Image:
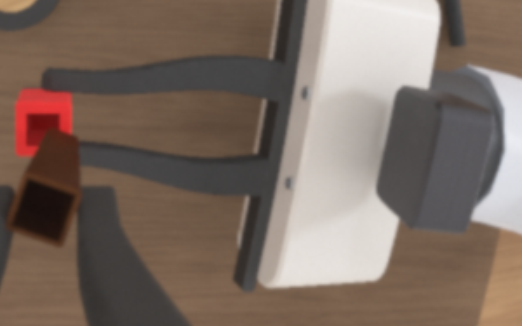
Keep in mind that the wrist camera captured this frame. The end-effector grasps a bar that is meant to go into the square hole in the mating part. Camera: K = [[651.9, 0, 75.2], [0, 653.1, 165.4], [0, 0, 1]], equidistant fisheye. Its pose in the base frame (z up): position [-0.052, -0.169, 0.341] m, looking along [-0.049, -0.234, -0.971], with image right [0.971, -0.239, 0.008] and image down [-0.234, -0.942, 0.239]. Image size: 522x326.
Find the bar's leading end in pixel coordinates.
[58, 146]
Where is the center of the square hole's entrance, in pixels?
[43, 129]
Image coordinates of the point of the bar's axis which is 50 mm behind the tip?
[53, 168]
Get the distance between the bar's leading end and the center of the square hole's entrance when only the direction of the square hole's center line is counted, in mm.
1.3 mm
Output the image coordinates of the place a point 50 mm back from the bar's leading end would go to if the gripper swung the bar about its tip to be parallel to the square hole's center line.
[53, 205]
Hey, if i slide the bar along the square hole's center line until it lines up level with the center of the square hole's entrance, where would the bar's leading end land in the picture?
[58, 145]
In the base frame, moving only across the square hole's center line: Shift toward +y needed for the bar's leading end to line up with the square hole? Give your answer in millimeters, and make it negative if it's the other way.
+6.1
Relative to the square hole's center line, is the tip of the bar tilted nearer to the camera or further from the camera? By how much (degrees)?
further, 10.4 degrees
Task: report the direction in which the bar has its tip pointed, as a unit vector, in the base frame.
[-0.02, -0.11, -0.99]
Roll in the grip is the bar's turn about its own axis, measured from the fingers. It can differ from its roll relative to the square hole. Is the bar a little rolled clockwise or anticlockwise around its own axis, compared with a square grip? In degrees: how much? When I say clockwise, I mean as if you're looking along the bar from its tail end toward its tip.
clockwise, 18.9 degrees
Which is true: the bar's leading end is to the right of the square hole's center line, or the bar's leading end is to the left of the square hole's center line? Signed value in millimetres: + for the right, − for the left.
+5.6
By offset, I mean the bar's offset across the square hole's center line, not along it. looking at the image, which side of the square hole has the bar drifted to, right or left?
right
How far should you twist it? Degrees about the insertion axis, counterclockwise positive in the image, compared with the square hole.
+18.9
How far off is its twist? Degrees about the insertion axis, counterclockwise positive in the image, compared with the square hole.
-18.9
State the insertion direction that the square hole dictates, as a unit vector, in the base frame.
[0.03, 0.07, -1.00]
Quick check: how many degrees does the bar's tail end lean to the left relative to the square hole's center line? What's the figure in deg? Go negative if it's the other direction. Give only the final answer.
+1.4
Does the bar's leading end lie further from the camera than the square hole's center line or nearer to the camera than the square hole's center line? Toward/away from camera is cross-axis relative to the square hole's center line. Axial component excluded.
further
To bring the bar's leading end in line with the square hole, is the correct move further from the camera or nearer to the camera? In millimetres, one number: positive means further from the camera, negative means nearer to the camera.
-4.3
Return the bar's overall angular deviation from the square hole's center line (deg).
10.5 degrees
